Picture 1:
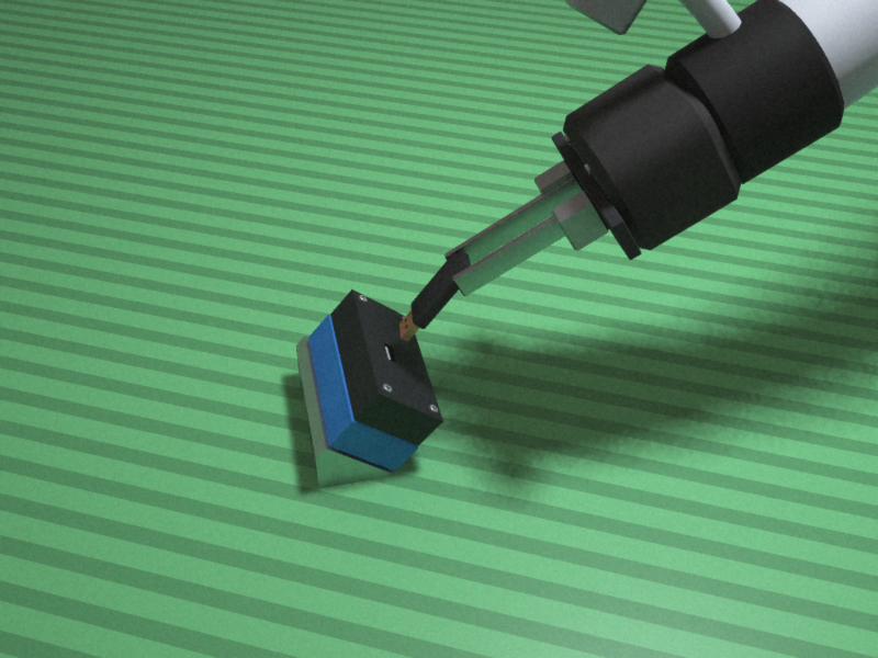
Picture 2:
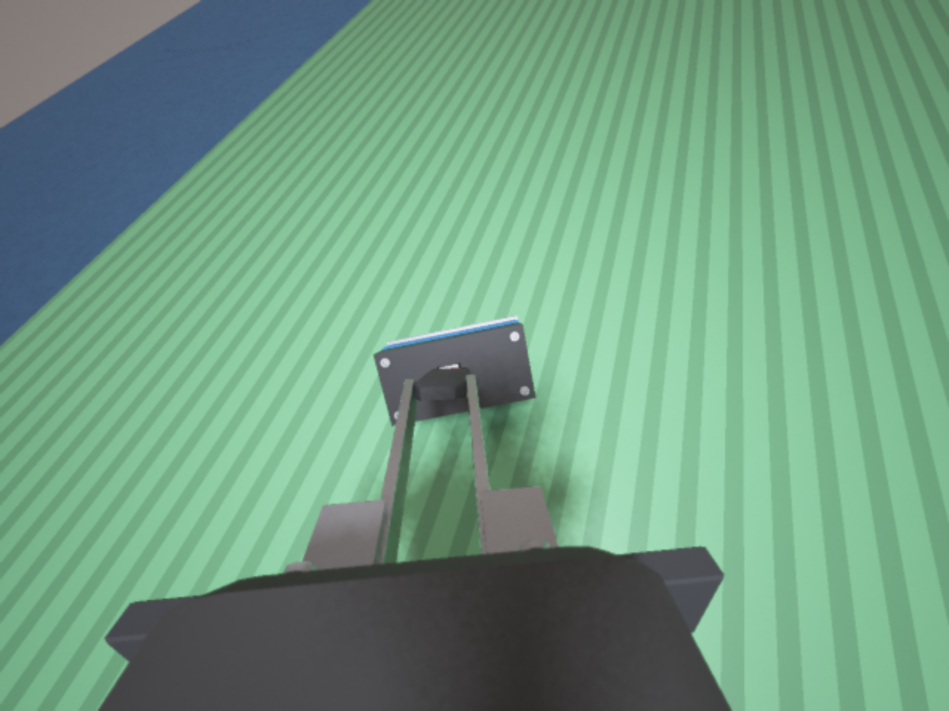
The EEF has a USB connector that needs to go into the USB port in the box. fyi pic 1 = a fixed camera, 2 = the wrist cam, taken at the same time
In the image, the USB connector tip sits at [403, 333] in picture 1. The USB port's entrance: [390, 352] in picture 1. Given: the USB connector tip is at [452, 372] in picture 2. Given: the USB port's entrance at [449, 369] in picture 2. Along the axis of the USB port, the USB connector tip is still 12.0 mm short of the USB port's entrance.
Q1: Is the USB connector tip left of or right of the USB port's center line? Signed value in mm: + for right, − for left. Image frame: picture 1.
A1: -2
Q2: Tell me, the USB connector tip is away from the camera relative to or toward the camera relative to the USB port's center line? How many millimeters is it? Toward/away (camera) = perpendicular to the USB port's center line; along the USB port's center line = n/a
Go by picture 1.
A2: Away, 2 mm
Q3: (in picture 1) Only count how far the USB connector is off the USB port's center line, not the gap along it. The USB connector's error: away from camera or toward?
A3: Away from the camera.
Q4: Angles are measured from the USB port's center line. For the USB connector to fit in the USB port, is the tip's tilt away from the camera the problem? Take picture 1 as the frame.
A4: Yes
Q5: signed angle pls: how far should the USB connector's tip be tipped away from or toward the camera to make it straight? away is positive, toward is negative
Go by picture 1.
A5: -3°
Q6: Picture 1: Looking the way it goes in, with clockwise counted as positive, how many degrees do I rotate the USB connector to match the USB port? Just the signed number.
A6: -8
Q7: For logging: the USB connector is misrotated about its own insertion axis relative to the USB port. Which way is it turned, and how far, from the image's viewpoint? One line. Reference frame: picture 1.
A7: clockwise 8 degrees
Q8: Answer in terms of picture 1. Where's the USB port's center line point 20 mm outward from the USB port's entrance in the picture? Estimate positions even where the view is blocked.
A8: [415, 326]
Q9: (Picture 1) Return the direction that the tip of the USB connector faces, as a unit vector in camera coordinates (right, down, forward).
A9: [-0.59, 0.68, 0.44]
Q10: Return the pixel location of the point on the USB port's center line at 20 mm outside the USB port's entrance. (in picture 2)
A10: [446, 377]
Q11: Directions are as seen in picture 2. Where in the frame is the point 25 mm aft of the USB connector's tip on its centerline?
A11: [446, 380]
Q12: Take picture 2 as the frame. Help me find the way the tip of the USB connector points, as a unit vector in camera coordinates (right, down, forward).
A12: [0.03, -0.12, 0.99]
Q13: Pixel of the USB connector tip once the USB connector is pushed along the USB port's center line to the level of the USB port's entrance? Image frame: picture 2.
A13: [454, 367]
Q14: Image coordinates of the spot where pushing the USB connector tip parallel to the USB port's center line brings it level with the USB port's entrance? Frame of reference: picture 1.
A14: [388, 348]
